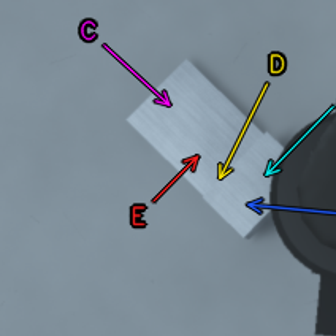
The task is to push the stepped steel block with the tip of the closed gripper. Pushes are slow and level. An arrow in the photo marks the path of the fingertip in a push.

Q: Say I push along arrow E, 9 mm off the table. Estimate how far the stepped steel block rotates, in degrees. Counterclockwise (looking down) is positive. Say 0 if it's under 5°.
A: -23
